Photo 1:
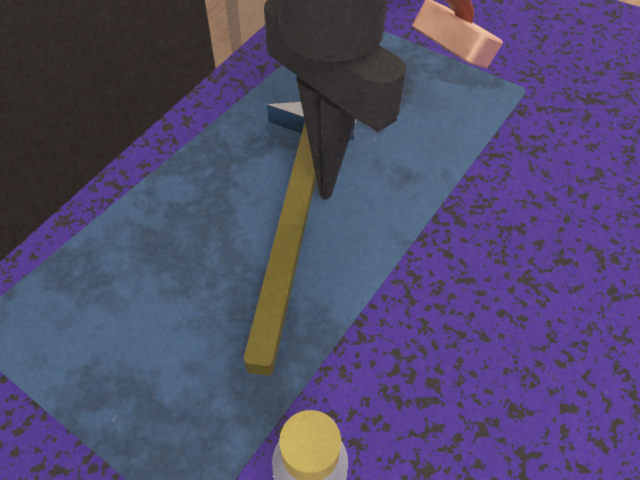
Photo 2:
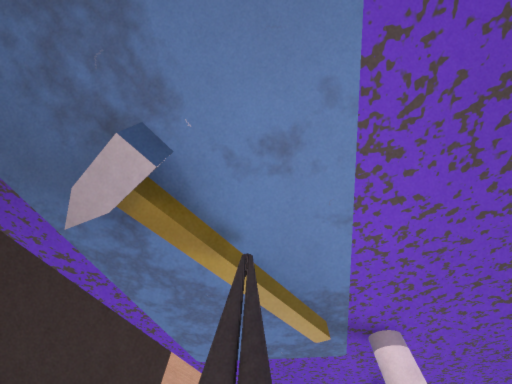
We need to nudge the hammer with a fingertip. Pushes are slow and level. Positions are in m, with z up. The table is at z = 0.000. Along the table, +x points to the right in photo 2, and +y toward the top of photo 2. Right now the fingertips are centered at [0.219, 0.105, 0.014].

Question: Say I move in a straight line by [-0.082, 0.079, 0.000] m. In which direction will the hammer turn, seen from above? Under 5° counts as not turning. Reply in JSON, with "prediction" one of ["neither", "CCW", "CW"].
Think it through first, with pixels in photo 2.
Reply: The push goes from [247, 256] to [92, 154].
In photo 2, it goes mostly left.
The center of mass is at [146, 201]. Projected to the push's height, it's at [143, 204].
The push's line passes above the center of mass.
Pushing left, above the center of mass, turns it counterclockwise.
Answer: {"prediction": "CCW"}

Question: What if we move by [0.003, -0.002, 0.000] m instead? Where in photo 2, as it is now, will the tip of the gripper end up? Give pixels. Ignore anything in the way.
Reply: [251, 257]

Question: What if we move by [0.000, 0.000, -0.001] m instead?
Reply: [247, 255]

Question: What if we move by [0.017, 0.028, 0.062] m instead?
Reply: [278, 339]

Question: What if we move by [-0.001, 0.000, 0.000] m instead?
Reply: [246, 256]

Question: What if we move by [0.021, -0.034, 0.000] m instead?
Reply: [273, 283]
